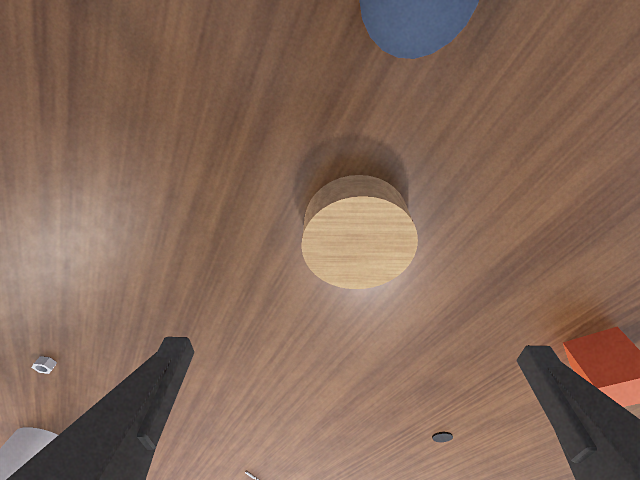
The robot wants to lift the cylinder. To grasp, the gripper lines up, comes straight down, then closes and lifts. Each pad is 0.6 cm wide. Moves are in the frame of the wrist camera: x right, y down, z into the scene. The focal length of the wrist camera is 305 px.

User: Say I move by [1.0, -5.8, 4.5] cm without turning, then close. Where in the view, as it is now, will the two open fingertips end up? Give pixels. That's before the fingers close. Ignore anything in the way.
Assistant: [254, 189] and [477, 192]

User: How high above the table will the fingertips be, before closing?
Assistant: 0.9 cm

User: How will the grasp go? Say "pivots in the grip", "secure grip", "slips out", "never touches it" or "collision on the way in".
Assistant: slips out
